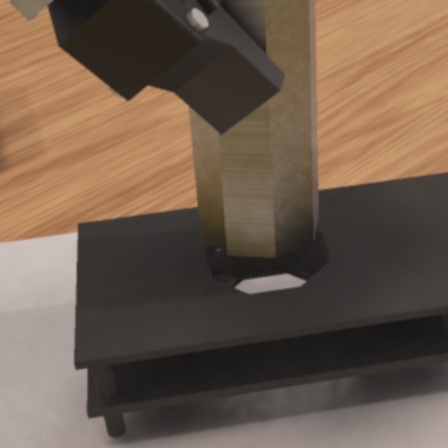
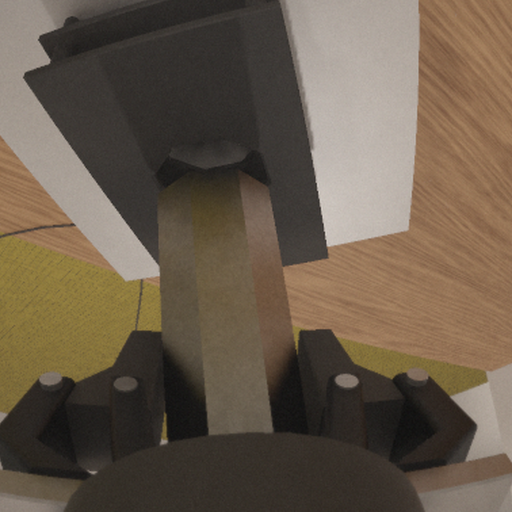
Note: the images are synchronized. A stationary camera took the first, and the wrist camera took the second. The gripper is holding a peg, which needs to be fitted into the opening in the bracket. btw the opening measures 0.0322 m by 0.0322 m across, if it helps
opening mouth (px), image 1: (267, 254)
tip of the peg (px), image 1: (260, 226)
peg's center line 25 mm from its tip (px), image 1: (255, 143)
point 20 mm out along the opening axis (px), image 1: (260, 193)
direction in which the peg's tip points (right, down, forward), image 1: [0.01, 0.82, 0.57]
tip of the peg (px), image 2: (213, 203)
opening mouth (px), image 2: (212, 180)
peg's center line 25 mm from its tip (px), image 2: (221, 282)
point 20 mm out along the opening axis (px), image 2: (214, 236)
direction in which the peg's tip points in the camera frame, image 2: [-0.08, -0.80, 0.59]
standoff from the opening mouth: 9.5 mm
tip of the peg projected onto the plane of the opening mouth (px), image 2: (211, 178)
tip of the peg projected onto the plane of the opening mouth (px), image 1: (263, 254)
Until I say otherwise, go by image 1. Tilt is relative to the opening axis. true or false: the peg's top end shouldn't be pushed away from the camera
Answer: true
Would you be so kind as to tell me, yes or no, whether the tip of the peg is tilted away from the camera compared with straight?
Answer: No
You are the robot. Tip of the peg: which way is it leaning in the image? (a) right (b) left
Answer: b
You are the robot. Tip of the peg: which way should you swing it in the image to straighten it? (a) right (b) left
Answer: a
